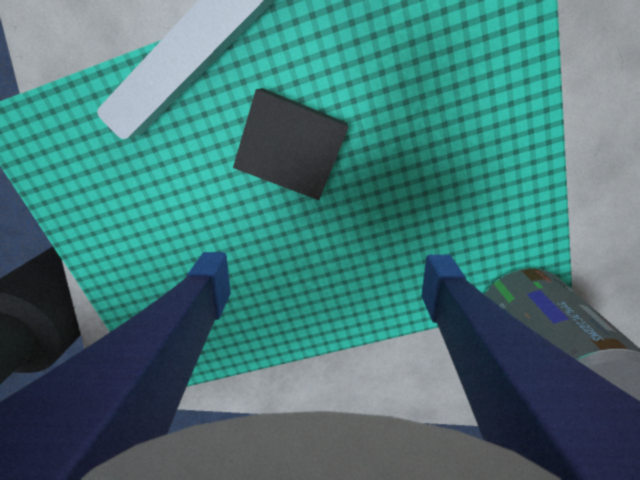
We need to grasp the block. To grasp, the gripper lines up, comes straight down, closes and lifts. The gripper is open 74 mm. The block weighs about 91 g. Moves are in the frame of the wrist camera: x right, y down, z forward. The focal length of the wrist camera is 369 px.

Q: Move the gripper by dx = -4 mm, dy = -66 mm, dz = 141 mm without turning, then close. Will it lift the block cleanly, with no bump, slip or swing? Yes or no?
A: No

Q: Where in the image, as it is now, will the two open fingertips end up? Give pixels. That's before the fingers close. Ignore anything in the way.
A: (268, 171) and (365, 171)

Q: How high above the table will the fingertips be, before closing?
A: 3 mm
